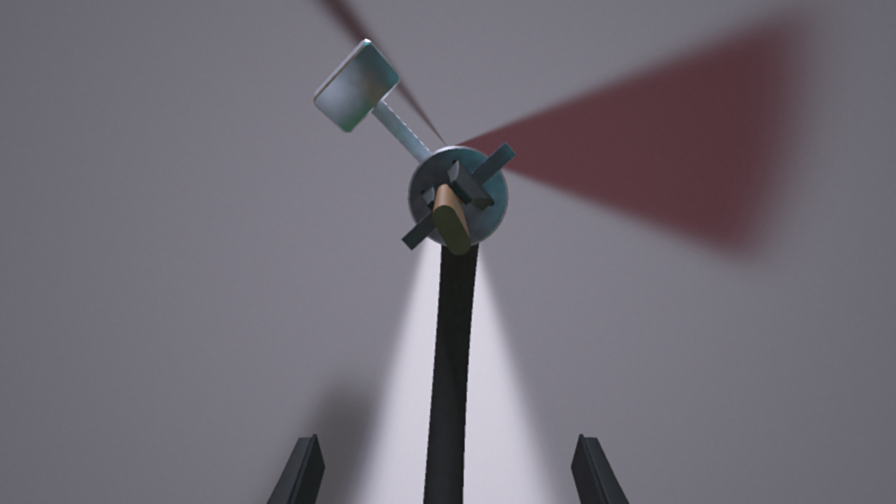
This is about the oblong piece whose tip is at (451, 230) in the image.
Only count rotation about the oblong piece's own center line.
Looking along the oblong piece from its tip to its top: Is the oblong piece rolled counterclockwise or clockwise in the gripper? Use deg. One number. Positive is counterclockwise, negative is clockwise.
-14
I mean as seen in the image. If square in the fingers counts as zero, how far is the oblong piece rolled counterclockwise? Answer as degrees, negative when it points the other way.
-14
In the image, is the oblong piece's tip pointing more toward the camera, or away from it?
toward
